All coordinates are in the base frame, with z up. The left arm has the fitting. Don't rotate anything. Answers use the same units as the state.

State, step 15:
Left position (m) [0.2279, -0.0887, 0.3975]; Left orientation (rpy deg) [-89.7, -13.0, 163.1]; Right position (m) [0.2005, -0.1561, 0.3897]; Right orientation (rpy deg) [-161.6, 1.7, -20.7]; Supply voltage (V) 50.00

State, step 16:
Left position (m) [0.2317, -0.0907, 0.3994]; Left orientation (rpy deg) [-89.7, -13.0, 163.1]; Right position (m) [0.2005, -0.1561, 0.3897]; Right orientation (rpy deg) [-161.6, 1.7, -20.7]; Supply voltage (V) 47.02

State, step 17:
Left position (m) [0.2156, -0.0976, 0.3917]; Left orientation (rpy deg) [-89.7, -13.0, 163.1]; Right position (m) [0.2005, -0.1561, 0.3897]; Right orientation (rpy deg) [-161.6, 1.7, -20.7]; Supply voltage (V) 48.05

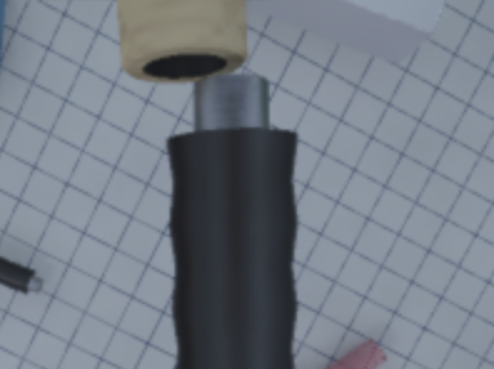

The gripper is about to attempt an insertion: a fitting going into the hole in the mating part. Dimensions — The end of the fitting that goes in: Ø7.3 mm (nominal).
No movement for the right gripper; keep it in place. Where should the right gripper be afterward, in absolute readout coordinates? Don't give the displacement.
[0.2005, -0.1561, 0.3897]
